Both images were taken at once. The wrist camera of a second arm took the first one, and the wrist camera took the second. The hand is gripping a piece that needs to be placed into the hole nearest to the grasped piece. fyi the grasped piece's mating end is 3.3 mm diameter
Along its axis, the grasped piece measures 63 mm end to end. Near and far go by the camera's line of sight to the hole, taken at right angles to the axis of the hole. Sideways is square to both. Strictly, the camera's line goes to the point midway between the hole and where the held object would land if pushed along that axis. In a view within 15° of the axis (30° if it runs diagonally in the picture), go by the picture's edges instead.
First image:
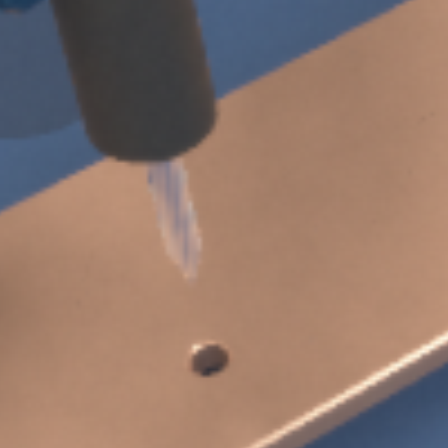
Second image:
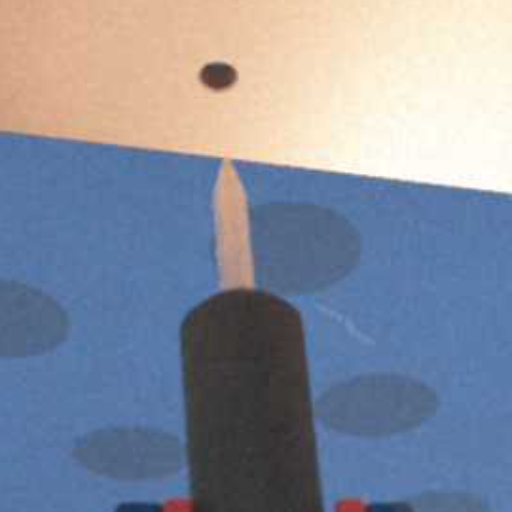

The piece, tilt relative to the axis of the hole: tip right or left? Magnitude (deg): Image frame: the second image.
Left, 4 degrees

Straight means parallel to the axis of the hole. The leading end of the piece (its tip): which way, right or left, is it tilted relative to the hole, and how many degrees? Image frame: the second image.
Left, 4°

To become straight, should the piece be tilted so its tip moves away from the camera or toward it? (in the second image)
It should be tilted so its tip moves toward the camera.

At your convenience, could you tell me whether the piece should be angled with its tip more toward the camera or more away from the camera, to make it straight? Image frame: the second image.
Toward

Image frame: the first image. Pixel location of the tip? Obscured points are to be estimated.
(192, 282)

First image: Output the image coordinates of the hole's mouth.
(208, 358)

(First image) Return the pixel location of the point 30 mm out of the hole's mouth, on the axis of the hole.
(140, 145)

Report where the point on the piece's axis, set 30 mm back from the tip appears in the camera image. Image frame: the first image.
(132, 38)

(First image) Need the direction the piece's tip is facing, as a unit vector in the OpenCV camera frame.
[-0.01, 0.67, 0.74]

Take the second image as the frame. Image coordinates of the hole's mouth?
(218, 77)

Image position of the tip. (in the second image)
(226, 157)

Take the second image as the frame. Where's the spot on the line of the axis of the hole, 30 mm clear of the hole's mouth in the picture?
(217, 321)

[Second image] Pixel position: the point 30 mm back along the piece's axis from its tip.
(248, 414)

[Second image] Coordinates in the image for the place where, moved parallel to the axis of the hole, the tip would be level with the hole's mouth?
(226, 77)

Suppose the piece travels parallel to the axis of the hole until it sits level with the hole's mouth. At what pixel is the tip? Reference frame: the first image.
(215, 353)
